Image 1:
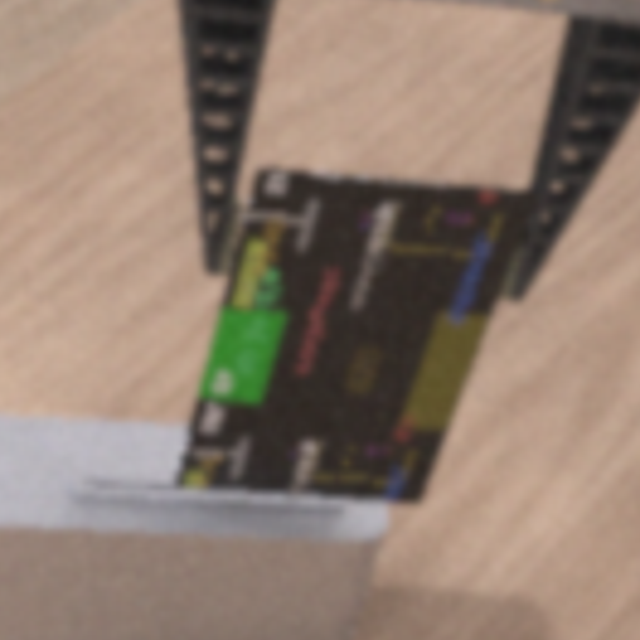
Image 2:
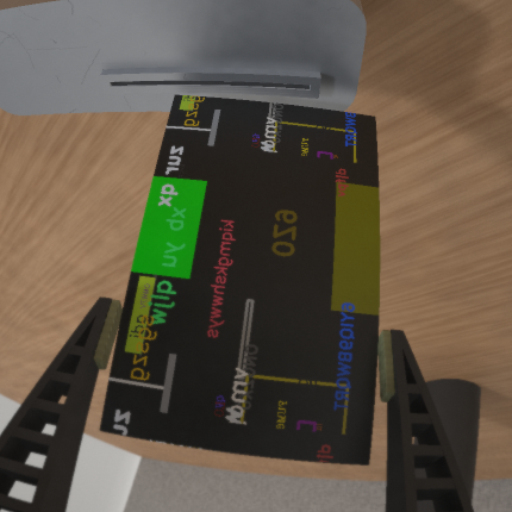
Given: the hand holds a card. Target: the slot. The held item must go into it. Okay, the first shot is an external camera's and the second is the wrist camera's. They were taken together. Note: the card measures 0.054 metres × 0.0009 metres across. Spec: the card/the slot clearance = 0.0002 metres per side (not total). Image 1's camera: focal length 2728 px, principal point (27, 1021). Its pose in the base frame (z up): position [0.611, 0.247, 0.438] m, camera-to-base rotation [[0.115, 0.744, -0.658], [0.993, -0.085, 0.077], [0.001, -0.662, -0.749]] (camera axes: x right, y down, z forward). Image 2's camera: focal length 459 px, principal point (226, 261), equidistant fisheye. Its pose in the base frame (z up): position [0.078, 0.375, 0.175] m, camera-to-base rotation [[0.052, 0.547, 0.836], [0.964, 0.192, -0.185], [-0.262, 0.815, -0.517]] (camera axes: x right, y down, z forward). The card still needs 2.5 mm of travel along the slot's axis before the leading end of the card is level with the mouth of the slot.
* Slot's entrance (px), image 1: (207, 488)
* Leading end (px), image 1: (297, 495)
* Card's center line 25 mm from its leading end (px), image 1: (324, 412)
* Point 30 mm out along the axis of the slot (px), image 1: (236, 370)
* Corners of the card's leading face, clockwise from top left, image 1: (178, 485), (414, 502), (414, 505), (179, 489)
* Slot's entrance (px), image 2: (206, 83)
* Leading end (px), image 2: (275, 103)
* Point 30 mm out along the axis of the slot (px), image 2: (186, 160)
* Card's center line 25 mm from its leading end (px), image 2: (267, 181)
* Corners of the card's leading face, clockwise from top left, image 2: (179, 94), (370, 115), (369, 117), (180, 96)
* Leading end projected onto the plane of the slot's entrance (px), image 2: (275, 98)
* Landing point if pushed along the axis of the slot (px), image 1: (294, 505)
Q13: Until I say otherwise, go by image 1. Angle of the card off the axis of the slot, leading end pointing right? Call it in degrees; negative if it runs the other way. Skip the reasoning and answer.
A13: -1.8
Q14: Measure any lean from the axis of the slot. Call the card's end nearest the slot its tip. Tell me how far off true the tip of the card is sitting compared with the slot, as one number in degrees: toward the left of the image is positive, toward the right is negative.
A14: 1.8°
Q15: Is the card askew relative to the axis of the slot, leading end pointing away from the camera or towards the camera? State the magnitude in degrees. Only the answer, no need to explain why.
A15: Away, 10.4 degrees
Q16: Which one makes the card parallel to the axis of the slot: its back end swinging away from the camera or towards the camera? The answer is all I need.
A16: Away
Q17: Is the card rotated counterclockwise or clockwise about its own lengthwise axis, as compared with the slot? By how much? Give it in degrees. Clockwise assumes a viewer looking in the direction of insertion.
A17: Clockwise, 3.1 degrees
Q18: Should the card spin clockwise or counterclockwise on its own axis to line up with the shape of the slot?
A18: Counterclockwise
